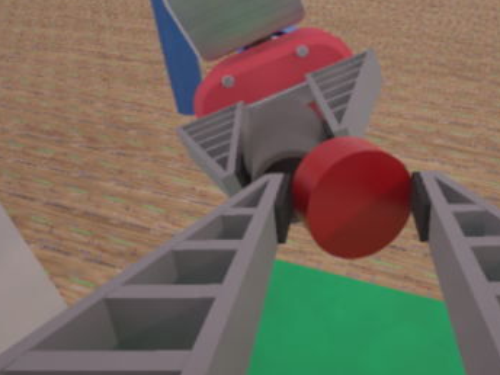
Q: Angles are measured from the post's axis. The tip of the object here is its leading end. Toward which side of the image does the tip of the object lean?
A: Left
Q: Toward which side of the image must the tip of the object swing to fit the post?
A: Right
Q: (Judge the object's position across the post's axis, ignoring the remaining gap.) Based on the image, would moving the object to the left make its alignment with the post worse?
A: No
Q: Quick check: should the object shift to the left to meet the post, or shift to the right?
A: It should shift to the left.
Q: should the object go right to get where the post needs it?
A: no
